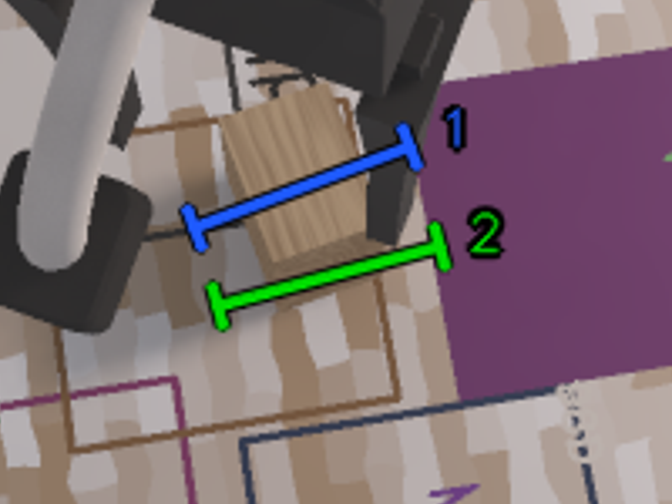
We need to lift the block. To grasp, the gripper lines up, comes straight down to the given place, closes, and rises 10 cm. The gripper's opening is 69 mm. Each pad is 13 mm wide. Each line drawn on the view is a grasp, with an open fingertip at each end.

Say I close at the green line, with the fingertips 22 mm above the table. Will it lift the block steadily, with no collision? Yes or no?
Yes
